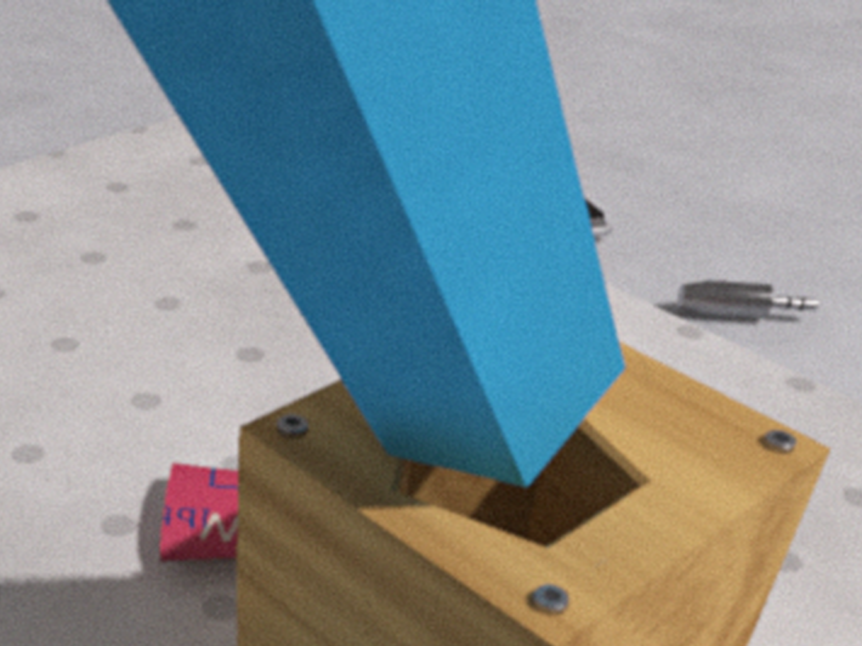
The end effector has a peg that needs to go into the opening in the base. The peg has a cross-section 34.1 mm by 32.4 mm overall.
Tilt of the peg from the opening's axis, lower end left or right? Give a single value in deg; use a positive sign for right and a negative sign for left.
18

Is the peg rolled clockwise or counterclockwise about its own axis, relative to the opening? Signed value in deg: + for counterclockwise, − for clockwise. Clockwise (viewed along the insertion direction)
0

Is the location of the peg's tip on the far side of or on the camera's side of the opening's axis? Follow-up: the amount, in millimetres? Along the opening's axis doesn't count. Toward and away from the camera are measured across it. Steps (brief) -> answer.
Lower end at (494, 381), opening at (512, 459)
Gap along the axis ≈ 9.4 mm
Pushed straight in, it lands at (484, 436)
Its miss has a component of 17.9 px away from the camera
Scale that way ≈ 4.0 px/mm
Offset = 17.9 / 4.0 = 4.5 mm
Final answer: far side, 4.5 mm

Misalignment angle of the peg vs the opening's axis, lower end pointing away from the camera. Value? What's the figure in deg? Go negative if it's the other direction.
28

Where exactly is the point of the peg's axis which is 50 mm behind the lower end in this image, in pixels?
(384, 121)

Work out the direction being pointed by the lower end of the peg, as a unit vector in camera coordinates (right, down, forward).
[0.36, 0.39, 0.85]

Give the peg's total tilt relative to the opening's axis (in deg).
33 degrees
